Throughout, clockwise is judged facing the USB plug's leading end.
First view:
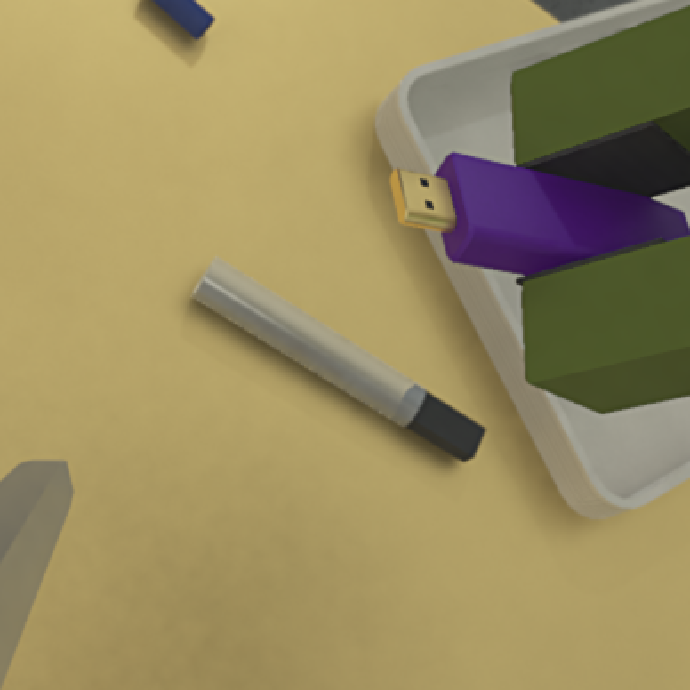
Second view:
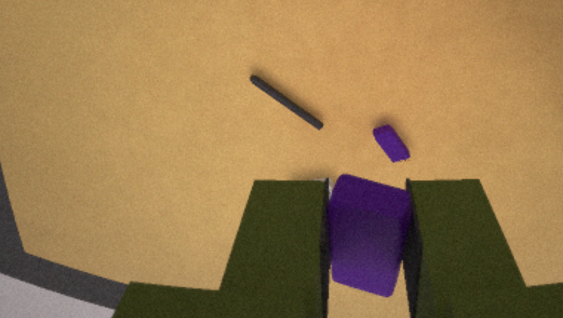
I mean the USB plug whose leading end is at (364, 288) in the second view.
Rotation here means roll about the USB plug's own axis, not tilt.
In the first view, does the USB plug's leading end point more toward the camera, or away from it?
toward
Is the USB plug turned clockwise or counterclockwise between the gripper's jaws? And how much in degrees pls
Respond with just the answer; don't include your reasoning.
19 deg counterclockwise
